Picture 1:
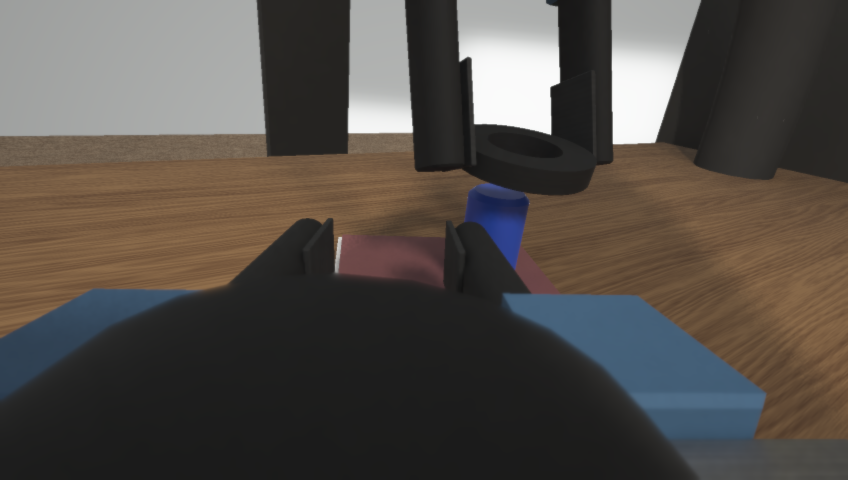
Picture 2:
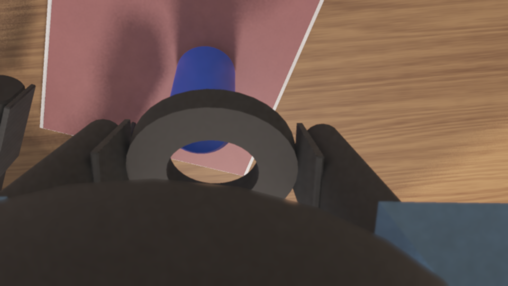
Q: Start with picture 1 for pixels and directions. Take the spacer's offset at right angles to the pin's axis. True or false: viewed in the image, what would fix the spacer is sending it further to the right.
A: False
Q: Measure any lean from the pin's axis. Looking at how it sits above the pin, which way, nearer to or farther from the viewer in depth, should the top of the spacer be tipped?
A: Away from the viewer
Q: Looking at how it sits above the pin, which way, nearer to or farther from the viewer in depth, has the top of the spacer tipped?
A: Toward the viewer
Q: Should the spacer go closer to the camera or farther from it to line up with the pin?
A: Closer
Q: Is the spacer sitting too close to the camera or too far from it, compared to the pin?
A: Too far
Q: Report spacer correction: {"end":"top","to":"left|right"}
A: {"end":"top","to":"left"}
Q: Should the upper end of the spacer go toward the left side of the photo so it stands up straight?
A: Yes
